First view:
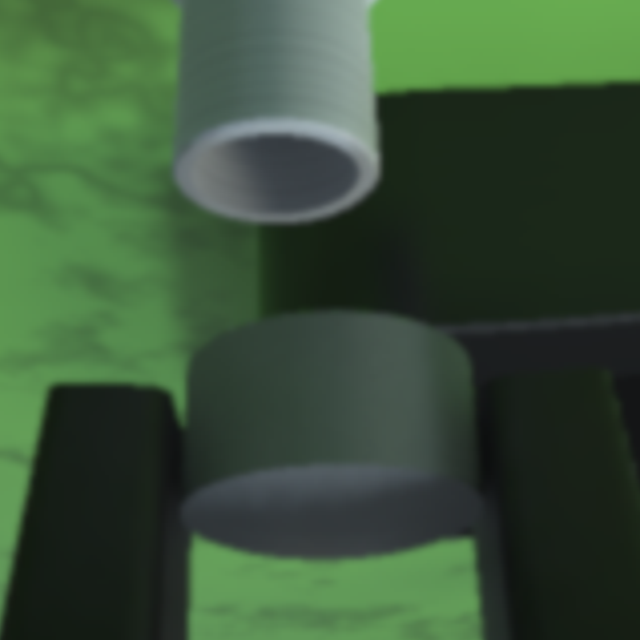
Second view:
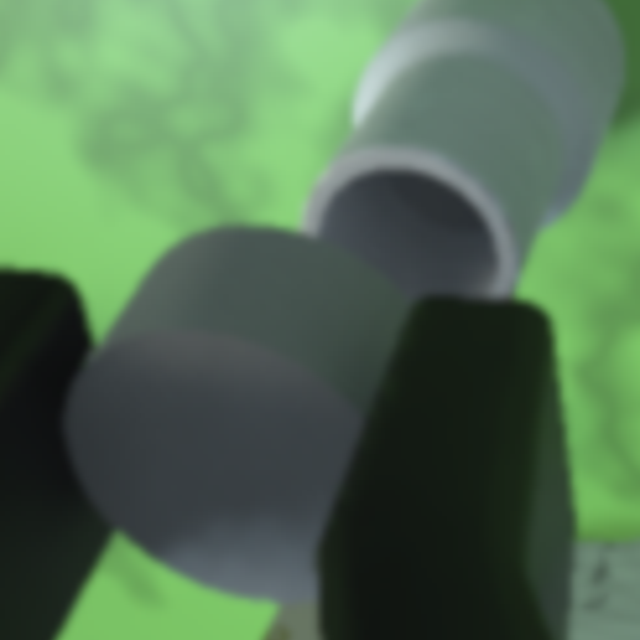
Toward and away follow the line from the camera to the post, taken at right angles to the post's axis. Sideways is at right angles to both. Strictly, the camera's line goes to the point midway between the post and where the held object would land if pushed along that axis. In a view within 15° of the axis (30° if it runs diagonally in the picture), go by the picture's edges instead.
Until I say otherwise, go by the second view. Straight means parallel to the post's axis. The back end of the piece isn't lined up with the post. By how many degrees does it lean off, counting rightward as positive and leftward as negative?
+3°
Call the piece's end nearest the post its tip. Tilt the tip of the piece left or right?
Right
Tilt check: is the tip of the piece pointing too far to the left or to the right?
left
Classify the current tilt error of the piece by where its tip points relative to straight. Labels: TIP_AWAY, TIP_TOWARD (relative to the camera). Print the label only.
TIP_TOWARD
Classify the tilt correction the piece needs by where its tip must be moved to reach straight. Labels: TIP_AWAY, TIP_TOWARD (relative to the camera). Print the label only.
TIP_AWAY
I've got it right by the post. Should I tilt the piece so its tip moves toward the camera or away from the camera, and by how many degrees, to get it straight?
Tip away from the camera, 4°
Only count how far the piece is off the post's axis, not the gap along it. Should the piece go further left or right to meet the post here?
right
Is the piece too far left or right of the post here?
left
